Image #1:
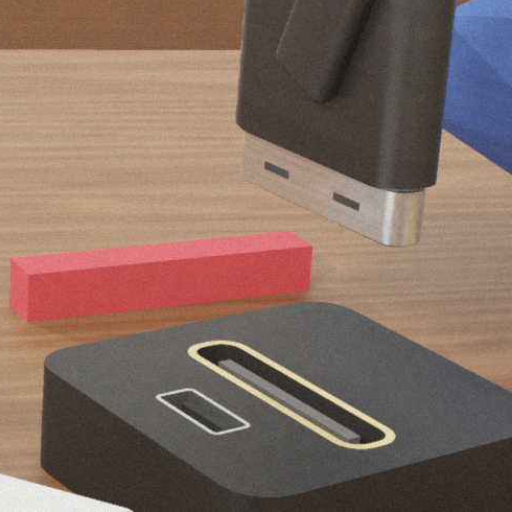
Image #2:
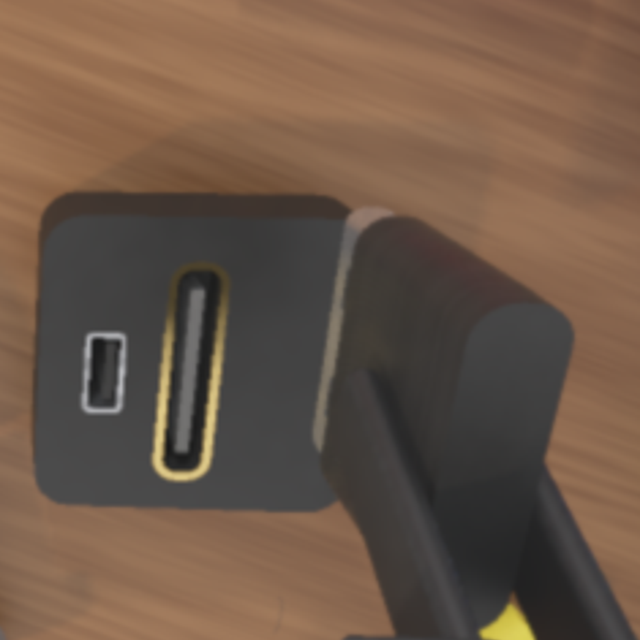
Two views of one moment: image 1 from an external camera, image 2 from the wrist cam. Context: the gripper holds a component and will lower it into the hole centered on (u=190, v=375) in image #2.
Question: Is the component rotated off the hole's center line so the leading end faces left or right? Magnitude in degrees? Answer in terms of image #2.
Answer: 0.7° left
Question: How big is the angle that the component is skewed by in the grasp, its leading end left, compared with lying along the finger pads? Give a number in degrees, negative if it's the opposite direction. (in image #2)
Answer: 0.0
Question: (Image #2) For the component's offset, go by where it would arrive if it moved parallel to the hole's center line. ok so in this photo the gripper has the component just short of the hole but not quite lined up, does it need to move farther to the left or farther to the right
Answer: farther to the left
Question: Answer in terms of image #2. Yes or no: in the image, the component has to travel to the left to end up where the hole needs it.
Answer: Yes
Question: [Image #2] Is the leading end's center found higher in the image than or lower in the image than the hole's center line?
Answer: higher
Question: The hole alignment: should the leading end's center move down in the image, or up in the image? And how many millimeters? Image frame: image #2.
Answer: 14.9 mm down
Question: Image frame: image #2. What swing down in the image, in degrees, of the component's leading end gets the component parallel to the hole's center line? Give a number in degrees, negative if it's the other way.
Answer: -0.2
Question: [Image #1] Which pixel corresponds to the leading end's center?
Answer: (326,208)
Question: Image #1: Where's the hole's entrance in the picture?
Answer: (287,392)
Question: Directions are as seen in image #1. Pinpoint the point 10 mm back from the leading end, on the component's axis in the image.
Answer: (333,137)
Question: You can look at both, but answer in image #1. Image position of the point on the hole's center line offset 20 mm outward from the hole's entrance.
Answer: (299,245)
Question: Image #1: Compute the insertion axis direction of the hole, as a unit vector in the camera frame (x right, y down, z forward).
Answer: [-0.07, 0.95, 0.32]
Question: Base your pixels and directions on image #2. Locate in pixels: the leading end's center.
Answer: (351,334)
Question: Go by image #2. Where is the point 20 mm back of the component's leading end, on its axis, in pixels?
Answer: (414,401)
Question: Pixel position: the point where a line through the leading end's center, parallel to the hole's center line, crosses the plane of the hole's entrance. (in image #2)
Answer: (310,287)
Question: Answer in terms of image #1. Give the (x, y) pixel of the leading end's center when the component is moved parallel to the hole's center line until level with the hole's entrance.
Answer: (315,332)
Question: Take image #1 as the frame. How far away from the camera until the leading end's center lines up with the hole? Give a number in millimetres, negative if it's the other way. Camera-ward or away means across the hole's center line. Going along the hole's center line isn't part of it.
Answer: -21.9
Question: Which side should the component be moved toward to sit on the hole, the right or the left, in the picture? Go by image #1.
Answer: left
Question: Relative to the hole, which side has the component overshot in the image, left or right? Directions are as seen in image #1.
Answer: Right
